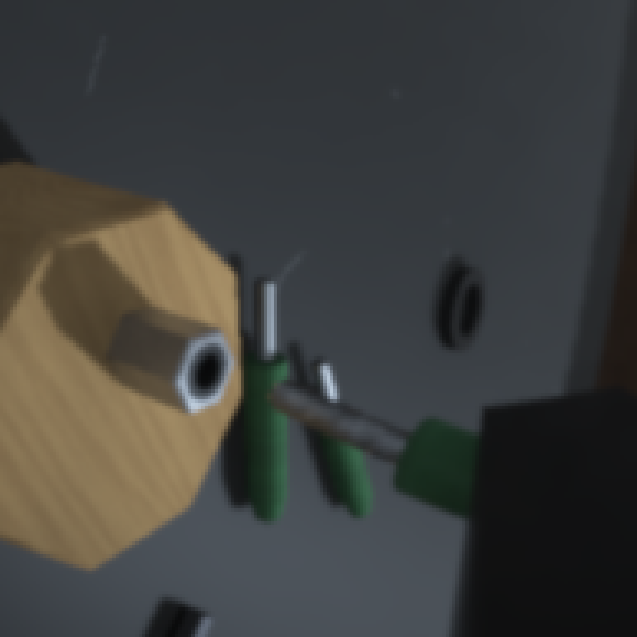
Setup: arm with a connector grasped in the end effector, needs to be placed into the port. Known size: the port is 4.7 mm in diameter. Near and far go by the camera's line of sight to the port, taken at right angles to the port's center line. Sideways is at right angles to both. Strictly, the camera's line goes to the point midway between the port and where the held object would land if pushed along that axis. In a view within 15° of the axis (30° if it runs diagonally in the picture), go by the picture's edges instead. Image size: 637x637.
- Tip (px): (277, 391)
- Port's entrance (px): (207, 372)
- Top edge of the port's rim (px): (213, 353)
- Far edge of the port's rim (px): (218, 376)
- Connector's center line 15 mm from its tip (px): (391, 444)
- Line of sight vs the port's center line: 55°
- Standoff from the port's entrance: 7.2 mm
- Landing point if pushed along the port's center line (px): (227, 375)

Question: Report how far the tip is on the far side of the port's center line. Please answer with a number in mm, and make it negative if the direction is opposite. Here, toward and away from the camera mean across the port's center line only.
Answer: 3.9

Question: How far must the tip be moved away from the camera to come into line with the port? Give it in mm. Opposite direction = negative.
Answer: -3.9

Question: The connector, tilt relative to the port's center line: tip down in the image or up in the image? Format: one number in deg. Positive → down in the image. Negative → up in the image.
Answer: -8

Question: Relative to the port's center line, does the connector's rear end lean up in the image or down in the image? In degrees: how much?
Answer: 8° down
